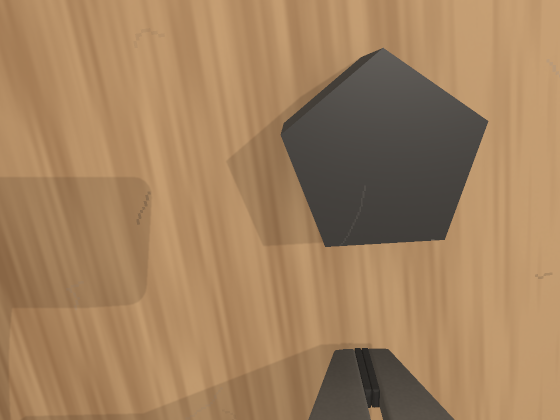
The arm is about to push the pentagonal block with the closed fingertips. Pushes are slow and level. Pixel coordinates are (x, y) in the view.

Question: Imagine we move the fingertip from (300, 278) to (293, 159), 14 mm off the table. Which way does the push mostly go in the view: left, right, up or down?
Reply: up

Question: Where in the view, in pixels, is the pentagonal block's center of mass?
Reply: (372, 151)

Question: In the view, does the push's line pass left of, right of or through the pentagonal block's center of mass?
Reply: Left of it

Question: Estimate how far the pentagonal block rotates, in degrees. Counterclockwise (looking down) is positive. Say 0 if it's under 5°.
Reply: -28
